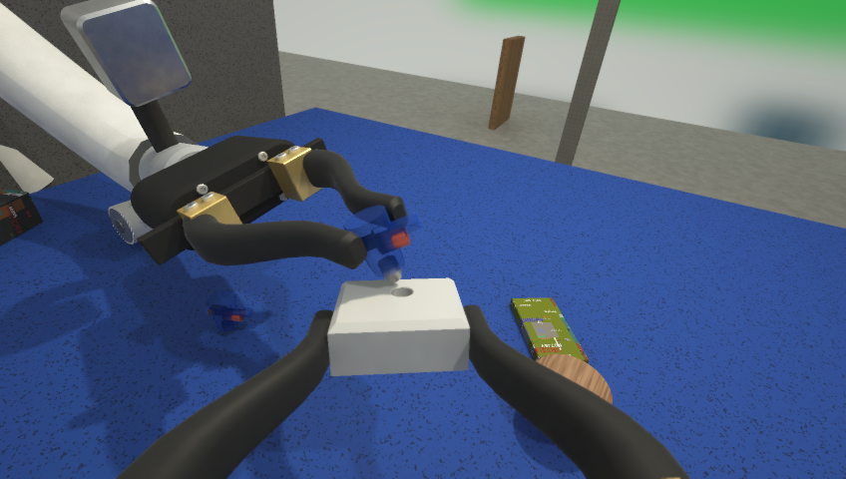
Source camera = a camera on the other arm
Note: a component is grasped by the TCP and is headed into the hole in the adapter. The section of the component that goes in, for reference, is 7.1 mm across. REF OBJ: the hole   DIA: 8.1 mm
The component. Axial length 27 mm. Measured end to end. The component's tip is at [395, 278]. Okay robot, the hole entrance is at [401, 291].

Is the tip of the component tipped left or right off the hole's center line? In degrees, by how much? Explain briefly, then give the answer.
Tip at [395, 278]
20 mm back along its center line: [372, 234]
If it were straight, that would be at [394, 227]
The difference has a component of 21.4 px left
At about 2.82 px/mm, that's 21.4 / 2.82 = 7.6 mm
Its back end leans asin(7.6 / 20) = 22° that way, so its tip points right
So: right, 22°

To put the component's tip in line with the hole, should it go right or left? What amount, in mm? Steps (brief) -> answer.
Tip at [395, 278], hole at [401, 291]
Gap along the axis ≈ 2.5 mm
Pushed straight in, it lands at [395, 284]
Its miss has a component of 6.0 px left
Scale that way ≈ 2.7 px/mm
Offset = 6.0 / 2.7 = 2.2 mm
So: right, 2.2 mm

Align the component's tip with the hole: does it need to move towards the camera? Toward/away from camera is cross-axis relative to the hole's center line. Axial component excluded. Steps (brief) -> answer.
Tip at [395, 278], hole at [401, 291]
Gap along the axis ≈ 2.5 mm
Pushed straight in, it lands at [395, 284]
Its miss has a component of 6.7 px away from the camera
Scale that way ≈ 1.18 px/mm
Offset = 6.7 / 1.18 = 5.7 mm
So: yes

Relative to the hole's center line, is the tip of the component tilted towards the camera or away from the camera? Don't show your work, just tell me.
away
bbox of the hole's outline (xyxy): [390, 286, 412, 296]
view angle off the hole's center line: 64°
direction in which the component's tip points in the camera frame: [0.37, 0.83, 0.41]
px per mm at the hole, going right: 2.8
